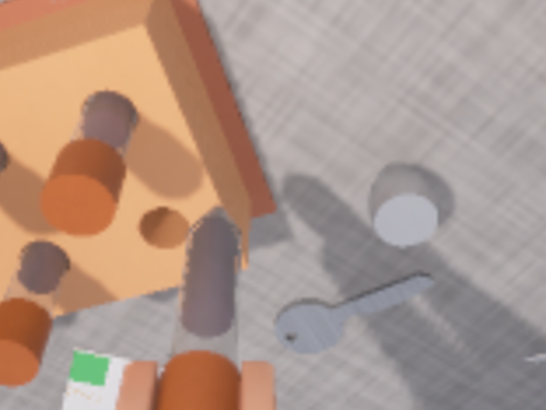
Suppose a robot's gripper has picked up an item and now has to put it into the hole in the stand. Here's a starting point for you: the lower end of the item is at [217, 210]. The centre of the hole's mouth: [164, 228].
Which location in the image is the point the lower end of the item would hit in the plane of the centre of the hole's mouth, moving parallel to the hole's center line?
[219, 185]
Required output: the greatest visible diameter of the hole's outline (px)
52 px
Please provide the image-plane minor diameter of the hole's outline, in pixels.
41 px
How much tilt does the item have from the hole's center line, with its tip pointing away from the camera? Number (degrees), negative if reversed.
0
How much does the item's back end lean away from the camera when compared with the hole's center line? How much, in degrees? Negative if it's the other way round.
0
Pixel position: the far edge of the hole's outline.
[161, 248]
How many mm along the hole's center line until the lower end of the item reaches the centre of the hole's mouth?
11.0 mm
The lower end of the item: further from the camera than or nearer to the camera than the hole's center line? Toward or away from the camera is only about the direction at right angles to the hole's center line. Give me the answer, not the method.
nearer
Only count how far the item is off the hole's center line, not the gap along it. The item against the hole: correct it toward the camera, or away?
away
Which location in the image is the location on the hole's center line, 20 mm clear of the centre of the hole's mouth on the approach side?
[155, 277]
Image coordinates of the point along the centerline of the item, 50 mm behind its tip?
[202, 363]
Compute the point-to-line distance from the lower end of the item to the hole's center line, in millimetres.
19.9 mm
